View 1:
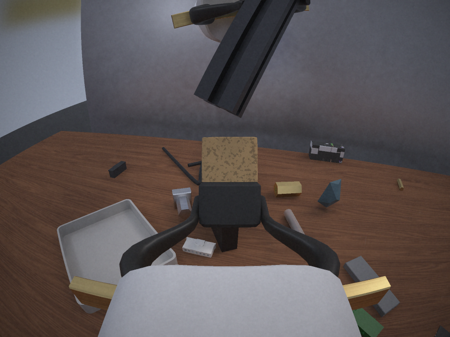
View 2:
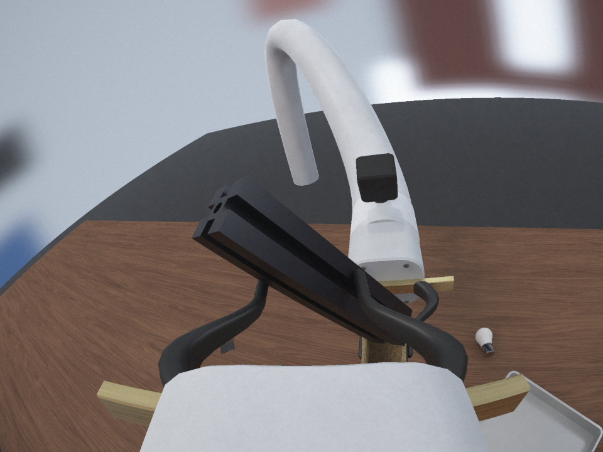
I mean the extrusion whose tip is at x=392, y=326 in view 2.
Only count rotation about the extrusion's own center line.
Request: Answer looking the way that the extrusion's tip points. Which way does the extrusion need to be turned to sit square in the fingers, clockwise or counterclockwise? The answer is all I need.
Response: Counterclockwise
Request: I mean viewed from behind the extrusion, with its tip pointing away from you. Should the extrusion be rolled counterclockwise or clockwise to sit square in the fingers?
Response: Counterclockwise
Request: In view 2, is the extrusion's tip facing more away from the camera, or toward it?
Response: Away
